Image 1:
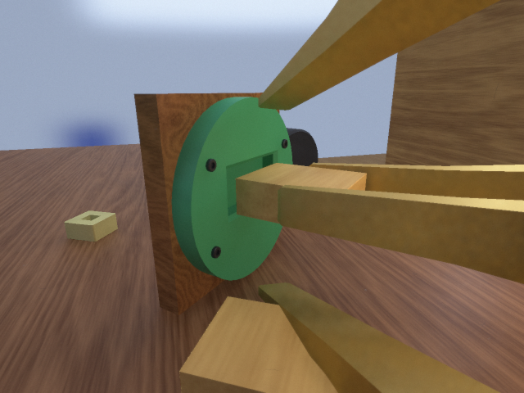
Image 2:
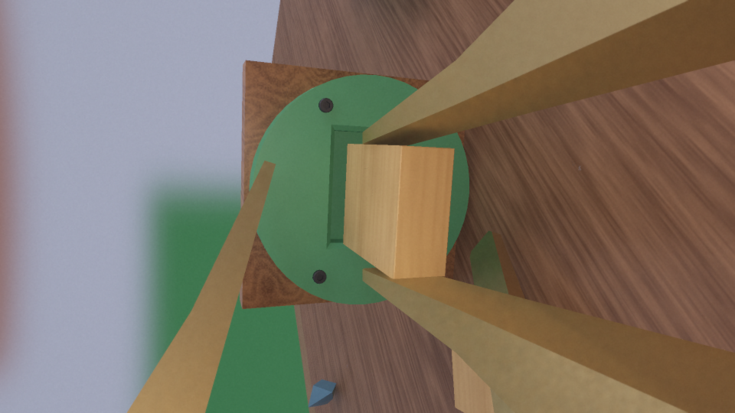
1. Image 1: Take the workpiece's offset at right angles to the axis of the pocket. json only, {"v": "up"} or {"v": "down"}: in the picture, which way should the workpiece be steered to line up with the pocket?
{"v": "up"}
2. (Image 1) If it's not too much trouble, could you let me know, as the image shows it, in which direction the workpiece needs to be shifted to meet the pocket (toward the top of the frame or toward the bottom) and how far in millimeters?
Toward the top of the frame, 2 mm
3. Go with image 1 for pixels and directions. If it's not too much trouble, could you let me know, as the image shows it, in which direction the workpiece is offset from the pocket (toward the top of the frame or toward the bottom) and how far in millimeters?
Toward the bottom of the frame, 2 mm
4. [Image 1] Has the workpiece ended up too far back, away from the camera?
No
